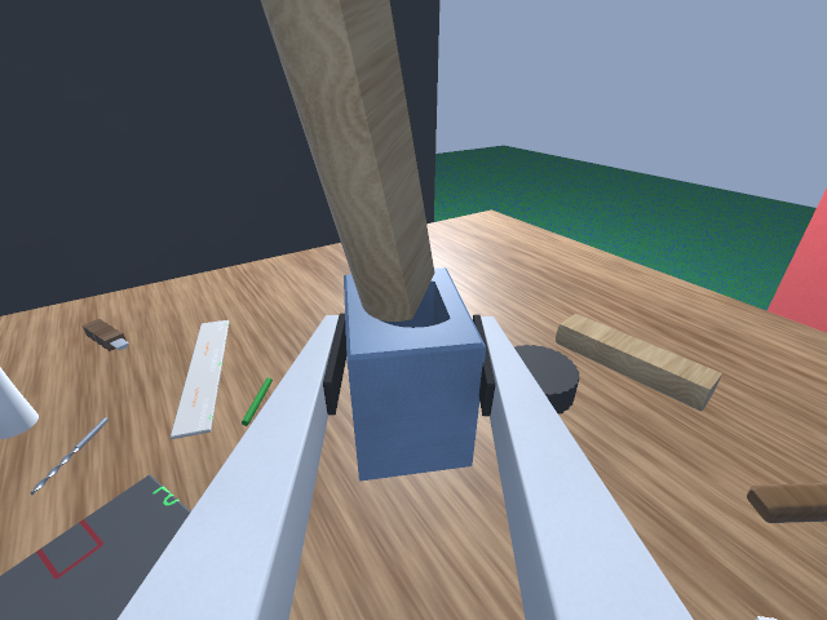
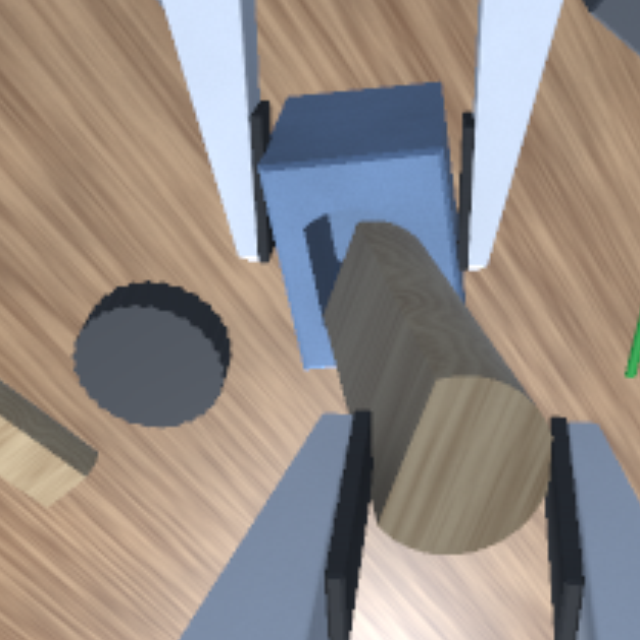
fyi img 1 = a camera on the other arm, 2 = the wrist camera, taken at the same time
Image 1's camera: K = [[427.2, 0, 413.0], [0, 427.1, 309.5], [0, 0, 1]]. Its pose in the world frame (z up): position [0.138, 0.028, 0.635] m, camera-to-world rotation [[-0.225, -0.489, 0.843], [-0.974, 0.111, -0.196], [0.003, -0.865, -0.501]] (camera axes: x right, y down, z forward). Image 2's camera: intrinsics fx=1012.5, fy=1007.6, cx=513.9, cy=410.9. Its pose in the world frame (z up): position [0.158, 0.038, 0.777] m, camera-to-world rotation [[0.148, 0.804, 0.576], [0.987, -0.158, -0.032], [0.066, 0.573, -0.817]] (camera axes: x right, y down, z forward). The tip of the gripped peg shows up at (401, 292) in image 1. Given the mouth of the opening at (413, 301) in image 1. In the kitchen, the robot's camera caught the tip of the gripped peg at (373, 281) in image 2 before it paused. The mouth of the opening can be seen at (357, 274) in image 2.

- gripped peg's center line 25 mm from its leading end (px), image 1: (386, 228)
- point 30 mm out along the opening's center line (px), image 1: (413, 216)
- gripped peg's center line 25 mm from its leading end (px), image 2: (388, 313)
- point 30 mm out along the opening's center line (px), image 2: (348, 336)
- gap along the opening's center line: 3.6 mm
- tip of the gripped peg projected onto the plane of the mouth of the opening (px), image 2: (374, 274)
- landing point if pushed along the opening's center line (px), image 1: (402, 301)
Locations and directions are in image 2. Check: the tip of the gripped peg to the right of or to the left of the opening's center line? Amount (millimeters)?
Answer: 3.9 mm right
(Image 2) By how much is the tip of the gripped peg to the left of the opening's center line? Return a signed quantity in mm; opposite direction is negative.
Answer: -3.9
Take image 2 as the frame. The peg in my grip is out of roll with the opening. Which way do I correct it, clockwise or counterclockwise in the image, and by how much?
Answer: Counterclockwise, by 29°.
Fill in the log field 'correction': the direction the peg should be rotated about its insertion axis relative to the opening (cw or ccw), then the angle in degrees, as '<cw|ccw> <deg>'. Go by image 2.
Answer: ccw 29
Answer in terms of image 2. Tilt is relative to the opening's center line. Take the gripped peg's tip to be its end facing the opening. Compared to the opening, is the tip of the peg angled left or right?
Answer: Left.
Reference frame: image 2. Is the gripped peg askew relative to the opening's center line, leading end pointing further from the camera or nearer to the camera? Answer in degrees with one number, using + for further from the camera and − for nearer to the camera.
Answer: +11
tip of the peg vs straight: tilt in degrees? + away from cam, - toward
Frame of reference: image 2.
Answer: +11°
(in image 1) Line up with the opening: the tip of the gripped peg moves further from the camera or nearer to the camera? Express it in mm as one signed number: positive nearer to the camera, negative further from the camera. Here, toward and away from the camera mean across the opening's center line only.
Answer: -0.1
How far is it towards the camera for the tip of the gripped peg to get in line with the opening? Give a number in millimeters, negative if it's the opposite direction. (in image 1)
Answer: -0.1
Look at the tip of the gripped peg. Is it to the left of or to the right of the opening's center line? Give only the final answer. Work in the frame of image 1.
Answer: left
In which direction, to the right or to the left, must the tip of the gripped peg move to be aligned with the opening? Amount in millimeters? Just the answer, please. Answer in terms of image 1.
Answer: 3.9 mm right
